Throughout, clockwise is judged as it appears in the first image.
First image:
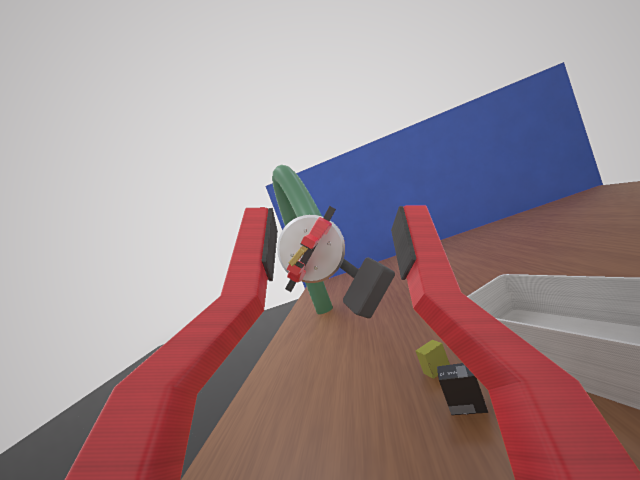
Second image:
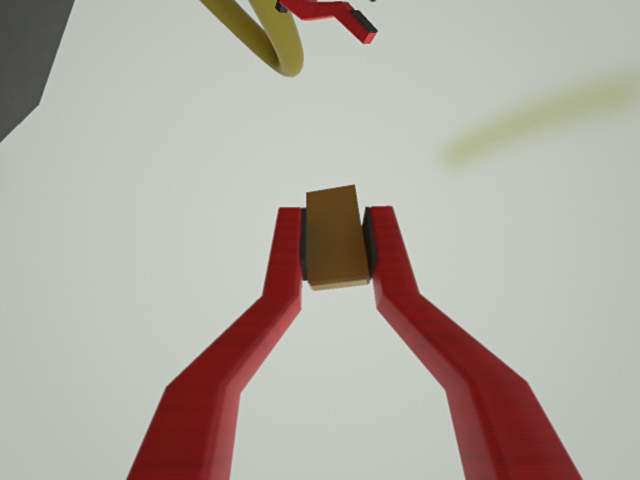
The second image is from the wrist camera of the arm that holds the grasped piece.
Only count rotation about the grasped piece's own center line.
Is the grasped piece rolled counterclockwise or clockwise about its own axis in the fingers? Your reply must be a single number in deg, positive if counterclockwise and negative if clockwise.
-10.7
